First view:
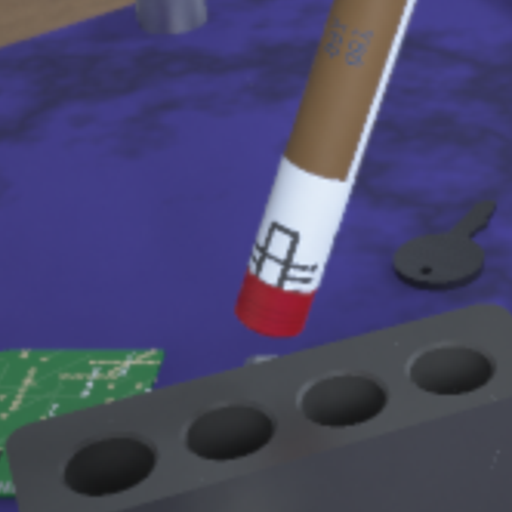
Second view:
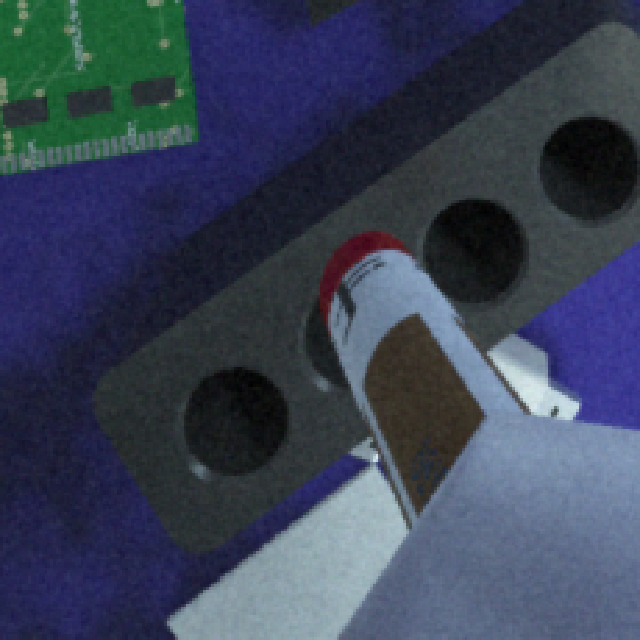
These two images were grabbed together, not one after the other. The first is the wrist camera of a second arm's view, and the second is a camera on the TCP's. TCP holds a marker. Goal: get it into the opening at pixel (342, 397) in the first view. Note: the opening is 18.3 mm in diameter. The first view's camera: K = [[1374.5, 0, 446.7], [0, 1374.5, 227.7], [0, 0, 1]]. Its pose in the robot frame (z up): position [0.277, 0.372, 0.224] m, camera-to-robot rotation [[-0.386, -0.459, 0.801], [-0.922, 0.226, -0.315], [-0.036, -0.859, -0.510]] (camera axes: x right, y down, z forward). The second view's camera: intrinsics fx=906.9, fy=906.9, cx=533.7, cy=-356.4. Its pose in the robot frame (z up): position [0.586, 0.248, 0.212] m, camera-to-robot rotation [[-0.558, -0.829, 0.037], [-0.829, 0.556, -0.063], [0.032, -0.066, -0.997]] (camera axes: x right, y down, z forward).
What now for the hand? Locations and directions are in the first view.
Tilt the marker's rear end 22.6° to the left and 6.9° toward the viewer, pivoting on its leading end. Shift the marker 14.4 mm to the right and 9.9 mm toward the viewer. Then guide it straight in.
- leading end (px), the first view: (267, 322)
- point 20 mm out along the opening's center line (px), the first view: (335, 321)
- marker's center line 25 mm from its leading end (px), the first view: (301, 219)
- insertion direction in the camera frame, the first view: [0.04, 0.86, 0.51]
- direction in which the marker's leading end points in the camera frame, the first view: [-0.33, 0.88, 0.33]
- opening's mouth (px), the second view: (473, 254)
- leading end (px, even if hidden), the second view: (366, 283)
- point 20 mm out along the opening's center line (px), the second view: (468, 330)
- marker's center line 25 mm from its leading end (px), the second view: (400, 343)
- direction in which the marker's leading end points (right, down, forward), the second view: [-0.35, 0.29, 0.89]
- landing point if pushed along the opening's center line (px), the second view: (379, 230)
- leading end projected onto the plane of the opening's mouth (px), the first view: (274, 378)
